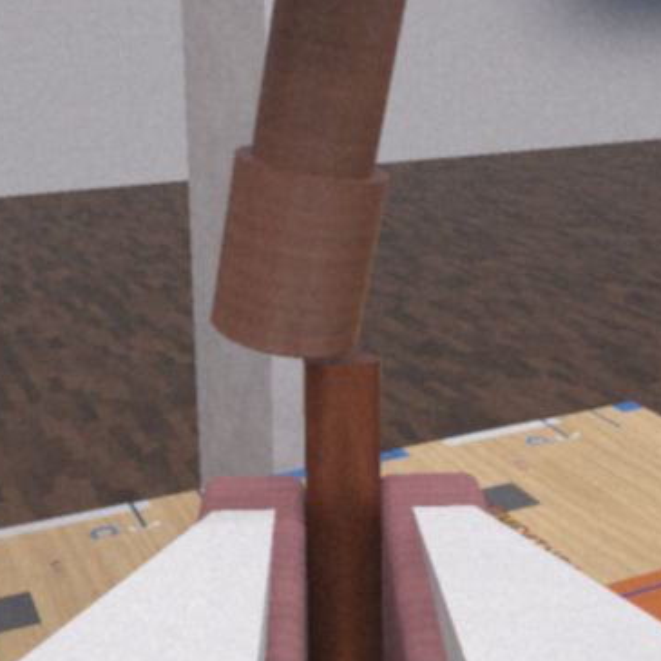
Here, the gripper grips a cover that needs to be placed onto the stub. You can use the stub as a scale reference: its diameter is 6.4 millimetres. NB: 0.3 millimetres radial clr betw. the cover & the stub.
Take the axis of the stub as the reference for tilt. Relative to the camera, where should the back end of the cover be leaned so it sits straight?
Away from the camera
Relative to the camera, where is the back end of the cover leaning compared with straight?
Toward the camera
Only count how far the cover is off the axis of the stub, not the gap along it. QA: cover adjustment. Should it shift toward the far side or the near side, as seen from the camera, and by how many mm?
Near side, 1.5 mm
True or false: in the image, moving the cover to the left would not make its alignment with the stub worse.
False
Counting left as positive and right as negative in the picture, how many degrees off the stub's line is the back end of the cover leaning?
-10°
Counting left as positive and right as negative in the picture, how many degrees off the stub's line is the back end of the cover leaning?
-10°
